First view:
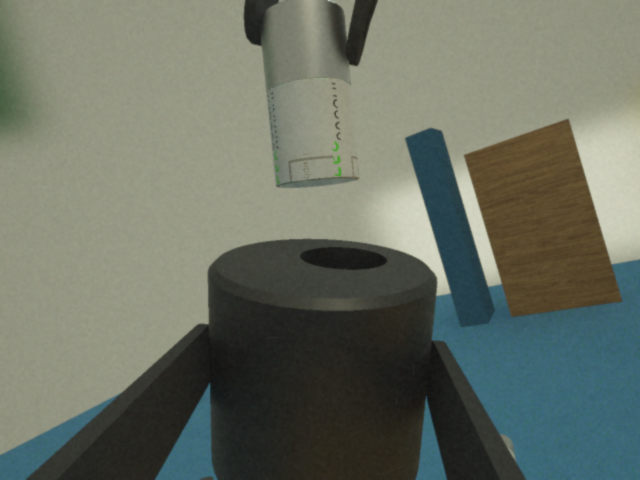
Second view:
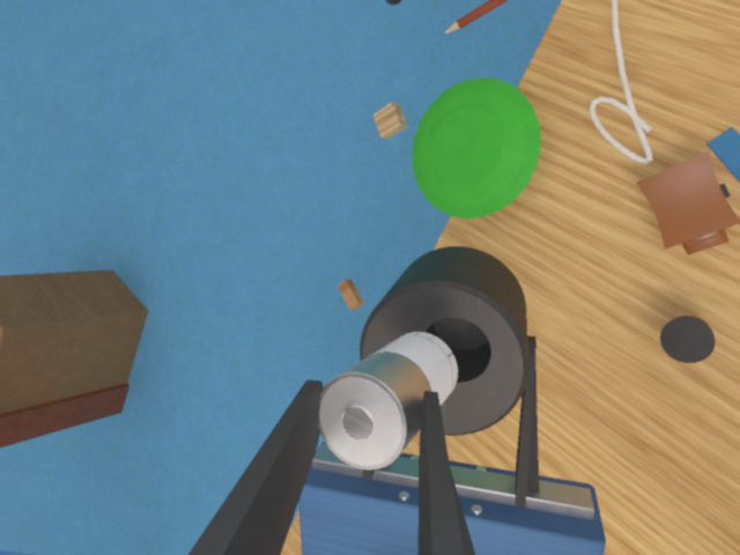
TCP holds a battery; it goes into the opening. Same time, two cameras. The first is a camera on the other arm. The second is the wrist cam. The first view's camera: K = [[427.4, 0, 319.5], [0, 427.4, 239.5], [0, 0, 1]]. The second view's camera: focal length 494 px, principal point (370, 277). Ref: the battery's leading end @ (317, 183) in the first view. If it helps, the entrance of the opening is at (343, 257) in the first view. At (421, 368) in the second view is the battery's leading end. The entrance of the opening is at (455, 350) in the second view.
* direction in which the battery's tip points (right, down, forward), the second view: [0.41, -0.11, 0.90]
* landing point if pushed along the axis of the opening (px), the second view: (431, 342)
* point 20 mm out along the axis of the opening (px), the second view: (448, 374)
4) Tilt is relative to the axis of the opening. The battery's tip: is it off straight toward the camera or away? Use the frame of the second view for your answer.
Away, by 6°.
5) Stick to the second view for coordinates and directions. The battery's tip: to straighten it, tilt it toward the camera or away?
Toward, by 6°.
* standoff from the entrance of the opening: 2.25 cm
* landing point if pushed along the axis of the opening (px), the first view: (315, 253)
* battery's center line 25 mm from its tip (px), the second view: (394, 391)
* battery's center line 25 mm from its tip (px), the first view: (309, 102)
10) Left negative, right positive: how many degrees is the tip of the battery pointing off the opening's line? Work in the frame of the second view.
11°
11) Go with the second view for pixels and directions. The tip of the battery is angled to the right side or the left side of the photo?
It is angled to the right side.
